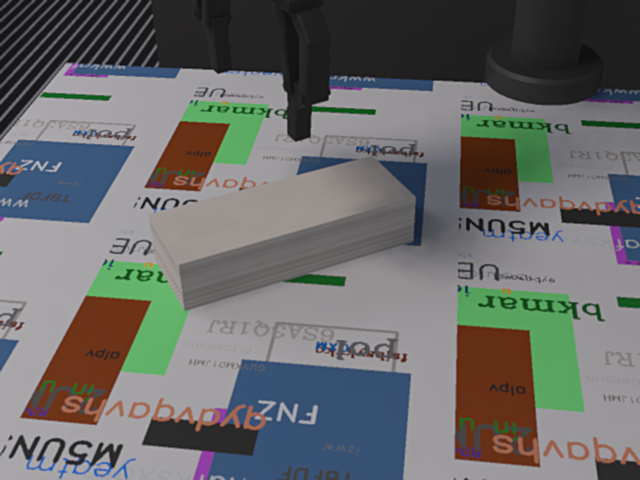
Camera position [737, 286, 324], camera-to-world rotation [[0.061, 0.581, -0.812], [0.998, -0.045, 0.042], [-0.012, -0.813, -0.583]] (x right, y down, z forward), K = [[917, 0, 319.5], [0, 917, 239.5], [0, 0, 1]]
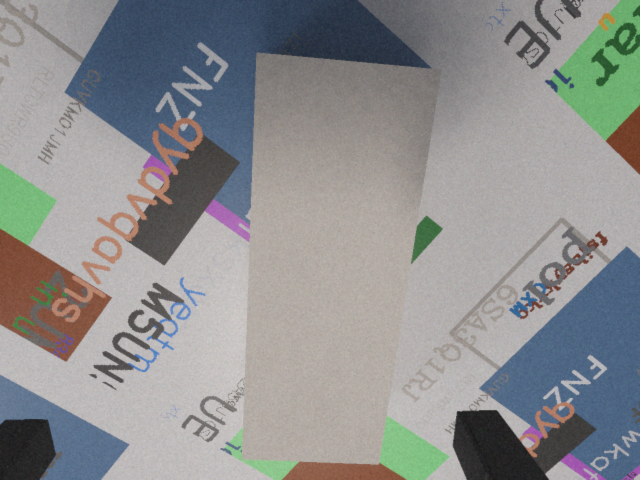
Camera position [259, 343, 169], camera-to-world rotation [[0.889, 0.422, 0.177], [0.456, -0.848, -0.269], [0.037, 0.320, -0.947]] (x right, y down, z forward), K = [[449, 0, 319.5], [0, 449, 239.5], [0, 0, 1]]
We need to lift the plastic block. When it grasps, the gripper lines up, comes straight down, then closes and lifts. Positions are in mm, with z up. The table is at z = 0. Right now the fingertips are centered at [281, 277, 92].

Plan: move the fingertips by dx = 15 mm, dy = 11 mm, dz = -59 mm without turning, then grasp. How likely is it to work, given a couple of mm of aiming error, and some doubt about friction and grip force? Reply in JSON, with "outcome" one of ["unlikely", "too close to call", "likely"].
{"outcome": "too close to call"}

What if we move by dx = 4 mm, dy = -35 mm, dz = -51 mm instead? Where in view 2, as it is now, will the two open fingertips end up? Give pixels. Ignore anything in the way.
[114, 406] and [362, 401]
